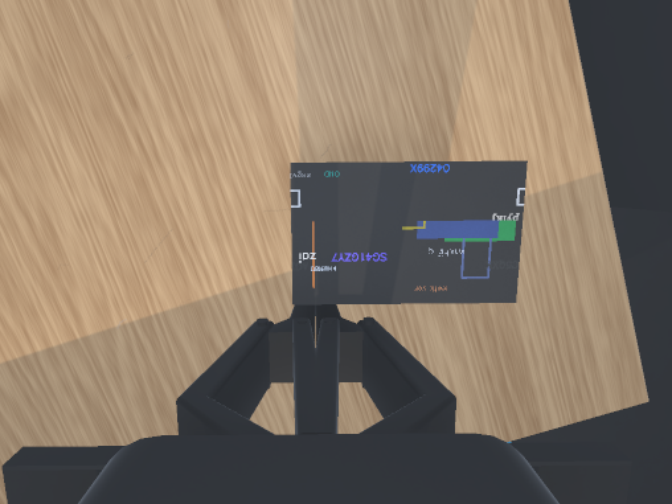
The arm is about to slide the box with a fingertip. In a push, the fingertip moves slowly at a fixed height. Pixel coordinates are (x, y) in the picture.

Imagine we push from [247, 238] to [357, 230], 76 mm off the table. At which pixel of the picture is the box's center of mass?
[381, 220]

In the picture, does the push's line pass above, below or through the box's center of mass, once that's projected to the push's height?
Through it

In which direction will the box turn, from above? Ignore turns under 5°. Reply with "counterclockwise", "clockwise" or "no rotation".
no rotation
